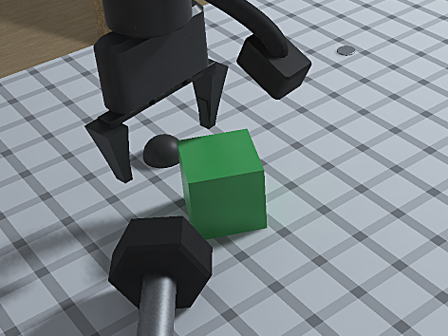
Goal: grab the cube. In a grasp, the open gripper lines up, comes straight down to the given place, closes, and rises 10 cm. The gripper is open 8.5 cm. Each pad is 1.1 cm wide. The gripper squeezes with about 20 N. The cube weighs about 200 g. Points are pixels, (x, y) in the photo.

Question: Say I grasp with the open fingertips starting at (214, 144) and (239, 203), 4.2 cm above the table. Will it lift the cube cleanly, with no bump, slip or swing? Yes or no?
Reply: Yes
